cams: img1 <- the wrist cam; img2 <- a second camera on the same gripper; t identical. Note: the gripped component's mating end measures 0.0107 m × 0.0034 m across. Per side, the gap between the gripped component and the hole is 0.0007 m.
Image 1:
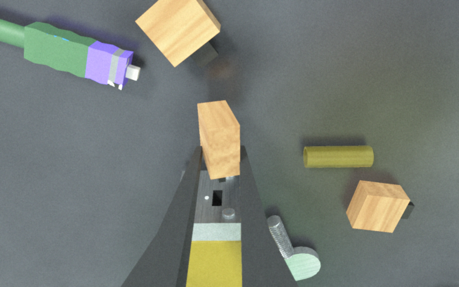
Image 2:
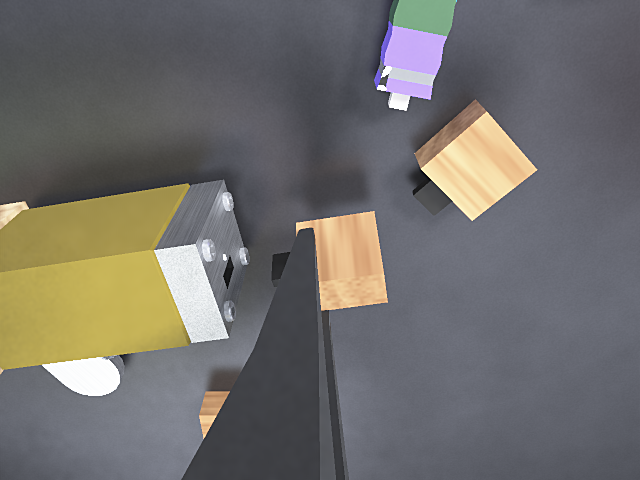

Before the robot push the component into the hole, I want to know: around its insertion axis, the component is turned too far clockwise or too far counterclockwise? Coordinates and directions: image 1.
Too far counterclockwise
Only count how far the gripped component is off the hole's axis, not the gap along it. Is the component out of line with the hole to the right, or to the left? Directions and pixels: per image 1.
right
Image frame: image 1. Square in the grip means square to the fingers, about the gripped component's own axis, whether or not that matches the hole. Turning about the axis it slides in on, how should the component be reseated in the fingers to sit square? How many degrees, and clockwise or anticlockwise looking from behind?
14 degrees clockwise
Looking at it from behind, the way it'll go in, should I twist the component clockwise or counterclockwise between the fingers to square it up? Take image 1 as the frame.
clockwise
